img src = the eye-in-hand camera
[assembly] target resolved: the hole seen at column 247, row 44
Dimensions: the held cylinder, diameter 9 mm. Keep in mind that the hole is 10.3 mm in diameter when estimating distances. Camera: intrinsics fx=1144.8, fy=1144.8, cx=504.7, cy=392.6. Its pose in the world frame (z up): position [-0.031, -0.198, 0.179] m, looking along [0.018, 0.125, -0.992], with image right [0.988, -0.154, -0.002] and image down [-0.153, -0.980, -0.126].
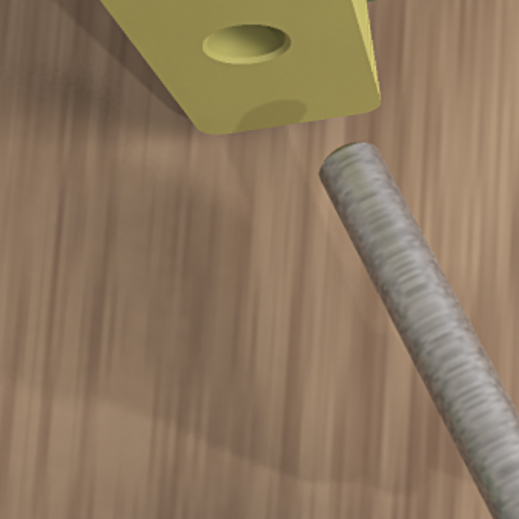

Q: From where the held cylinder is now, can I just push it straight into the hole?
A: No. Tilt the held cylinder's back end 17 deg to the left and 12 deg away from the viewer, pivoting on its tip. Move the held cylinder 1.10 cm to the left and 0.66 cm toward the viewer. Then push it straight in.
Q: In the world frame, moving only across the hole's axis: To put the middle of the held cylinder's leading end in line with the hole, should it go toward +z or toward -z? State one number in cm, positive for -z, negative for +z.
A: -0.79
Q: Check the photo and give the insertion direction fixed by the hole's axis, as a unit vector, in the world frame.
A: [0.00, 1.00, 0.00]
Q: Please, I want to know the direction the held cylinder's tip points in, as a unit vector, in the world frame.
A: [-0.31, 0.94, -0.16]
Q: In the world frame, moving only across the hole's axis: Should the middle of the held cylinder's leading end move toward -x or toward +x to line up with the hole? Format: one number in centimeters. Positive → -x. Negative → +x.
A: 1.01
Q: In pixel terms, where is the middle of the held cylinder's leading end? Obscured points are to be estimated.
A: (346, 159)
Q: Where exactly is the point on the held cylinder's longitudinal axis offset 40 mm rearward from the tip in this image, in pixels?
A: (475, 407)
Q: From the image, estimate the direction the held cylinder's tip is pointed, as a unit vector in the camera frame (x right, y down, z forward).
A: [-0.45, -0.85, 0.27]
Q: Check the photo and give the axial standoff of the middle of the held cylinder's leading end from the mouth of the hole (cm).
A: 1.46 cm
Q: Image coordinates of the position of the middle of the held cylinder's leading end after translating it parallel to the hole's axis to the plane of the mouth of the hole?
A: (331, 58)
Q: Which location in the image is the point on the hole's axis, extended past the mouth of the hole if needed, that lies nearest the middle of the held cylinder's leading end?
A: (261, 150)
